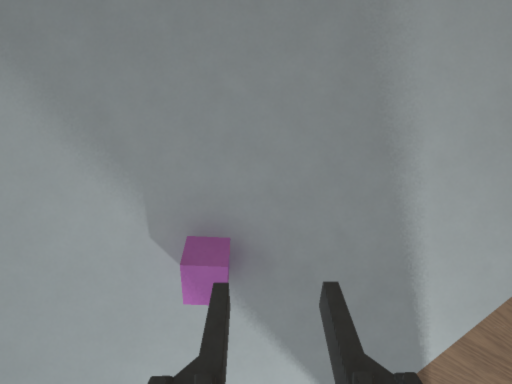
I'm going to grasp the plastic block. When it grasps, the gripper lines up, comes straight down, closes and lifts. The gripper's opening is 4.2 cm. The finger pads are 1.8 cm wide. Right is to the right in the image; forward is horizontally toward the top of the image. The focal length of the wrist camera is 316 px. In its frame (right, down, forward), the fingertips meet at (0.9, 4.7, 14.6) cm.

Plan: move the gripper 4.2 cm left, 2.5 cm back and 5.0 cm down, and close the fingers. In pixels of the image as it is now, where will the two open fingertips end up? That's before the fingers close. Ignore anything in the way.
(169, 256) and (235, 255)

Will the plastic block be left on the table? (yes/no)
no
